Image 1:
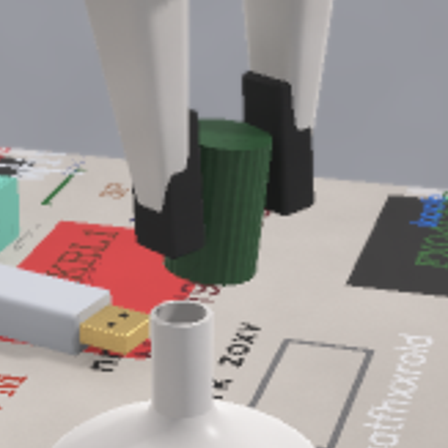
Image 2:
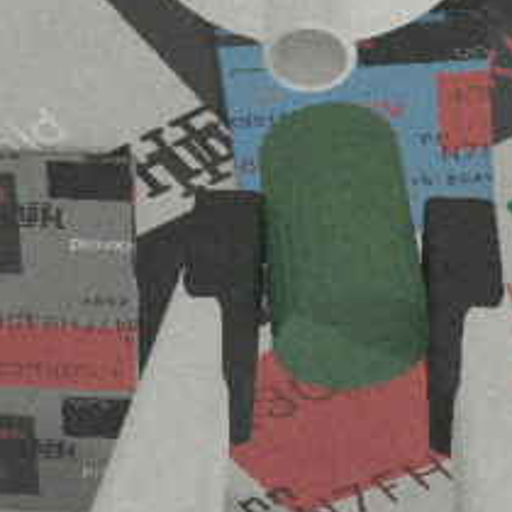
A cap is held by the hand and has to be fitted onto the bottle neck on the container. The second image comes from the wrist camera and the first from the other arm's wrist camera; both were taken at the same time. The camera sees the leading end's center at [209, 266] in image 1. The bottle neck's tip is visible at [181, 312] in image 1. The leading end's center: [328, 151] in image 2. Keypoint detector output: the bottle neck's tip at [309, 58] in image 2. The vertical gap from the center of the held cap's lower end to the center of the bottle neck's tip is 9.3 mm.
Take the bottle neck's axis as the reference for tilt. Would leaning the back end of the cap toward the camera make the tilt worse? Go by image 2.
No

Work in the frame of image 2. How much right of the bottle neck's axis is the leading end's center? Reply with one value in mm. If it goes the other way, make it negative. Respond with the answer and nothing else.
2.0

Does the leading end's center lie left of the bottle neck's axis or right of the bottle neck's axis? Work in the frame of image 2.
Right

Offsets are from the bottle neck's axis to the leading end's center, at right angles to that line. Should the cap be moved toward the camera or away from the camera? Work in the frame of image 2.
toward the camera

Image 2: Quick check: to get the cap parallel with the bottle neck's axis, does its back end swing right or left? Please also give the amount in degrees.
Left, 5 degrees

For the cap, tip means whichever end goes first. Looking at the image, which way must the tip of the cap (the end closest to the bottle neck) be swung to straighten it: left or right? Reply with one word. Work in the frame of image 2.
right
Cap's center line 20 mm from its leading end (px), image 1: [222, 150]
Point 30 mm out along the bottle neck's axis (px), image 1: [179, 141]
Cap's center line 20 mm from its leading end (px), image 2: [349, 315]
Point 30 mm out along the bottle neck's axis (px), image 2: [308, 280]
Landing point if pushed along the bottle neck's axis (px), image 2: [327, 90]
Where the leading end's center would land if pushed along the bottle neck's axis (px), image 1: [209, 318]

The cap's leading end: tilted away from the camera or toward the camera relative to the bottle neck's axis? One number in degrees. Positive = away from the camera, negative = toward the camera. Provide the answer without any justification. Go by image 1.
-1

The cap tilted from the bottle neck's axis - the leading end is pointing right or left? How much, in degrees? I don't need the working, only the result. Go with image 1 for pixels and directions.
Left, 6 degrees

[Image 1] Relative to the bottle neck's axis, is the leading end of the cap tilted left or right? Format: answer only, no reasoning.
Left
